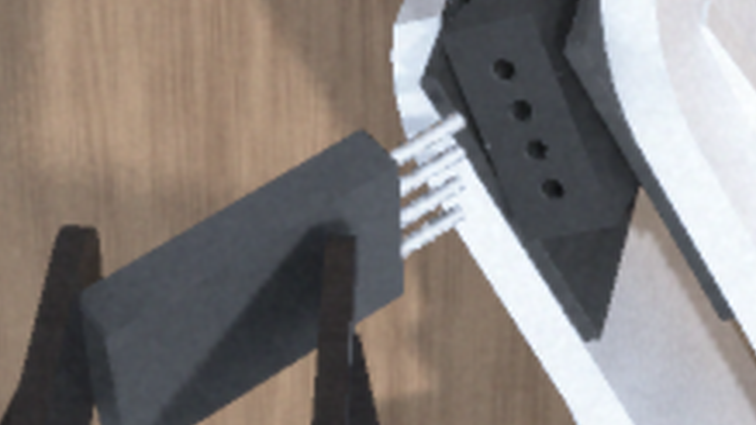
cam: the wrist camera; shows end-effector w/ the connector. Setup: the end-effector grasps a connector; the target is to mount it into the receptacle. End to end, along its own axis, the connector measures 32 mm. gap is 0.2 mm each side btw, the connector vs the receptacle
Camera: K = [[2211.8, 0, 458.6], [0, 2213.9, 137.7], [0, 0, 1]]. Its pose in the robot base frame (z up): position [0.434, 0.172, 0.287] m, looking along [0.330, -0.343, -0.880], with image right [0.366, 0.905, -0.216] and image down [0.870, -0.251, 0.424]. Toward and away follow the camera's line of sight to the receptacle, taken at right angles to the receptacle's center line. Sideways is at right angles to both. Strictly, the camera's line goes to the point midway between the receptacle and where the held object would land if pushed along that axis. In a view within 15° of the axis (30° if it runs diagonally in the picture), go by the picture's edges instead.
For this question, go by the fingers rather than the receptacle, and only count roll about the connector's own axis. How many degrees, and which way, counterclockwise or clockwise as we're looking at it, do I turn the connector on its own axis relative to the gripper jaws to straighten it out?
4 degrees clockwise
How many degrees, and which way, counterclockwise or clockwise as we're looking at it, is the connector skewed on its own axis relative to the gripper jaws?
4 degrees counterclockwise
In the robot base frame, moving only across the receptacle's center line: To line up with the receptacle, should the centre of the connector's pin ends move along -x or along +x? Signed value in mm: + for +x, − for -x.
-0.4
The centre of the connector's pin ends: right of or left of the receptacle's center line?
Left
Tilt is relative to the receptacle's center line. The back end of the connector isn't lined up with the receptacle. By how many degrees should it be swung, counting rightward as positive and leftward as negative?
+20°
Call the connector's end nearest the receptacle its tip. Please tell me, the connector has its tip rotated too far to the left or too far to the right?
Too far to the right.
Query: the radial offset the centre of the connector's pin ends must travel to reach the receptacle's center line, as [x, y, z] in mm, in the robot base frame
[-0.4, 4.9, 0.8]
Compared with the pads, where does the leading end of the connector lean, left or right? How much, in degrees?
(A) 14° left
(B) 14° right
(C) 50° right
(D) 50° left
C
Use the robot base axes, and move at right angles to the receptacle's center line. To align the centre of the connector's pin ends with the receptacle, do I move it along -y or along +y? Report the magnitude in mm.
+y, 4.9 mm
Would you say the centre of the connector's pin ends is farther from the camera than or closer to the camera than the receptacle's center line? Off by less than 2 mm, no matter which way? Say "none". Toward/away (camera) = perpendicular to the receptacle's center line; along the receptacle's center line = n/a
Farther
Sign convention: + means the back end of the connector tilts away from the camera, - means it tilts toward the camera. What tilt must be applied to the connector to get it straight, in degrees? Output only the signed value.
-27
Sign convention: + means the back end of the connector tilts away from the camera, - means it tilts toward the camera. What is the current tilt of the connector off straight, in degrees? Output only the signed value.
+27
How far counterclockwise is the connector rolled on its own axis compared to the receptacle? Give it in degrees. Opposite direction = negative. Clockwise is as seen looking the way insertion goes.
-33
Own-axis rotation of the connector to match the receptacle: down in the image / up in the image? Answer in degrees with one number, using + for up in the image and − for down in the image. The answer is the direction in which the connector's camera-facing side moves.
33
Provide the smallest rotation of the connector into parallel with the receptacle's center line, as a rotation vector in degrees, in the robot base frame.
[-33, 1, 0]
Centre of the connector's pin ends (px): (459, 166)
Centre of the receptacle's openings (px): (527, 131)
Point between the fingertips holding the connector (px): (215, 267)
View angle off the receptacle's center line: 34°
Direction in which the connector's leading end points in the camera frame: [0.78, -0.47, 0.42]
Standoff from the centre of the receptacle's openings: 3.3 mm
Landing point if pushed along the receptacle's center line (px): (474, 147)
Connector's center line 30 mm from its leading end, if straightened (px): (297, 381)
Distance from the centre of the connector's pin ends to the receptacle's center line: 4.9 mm
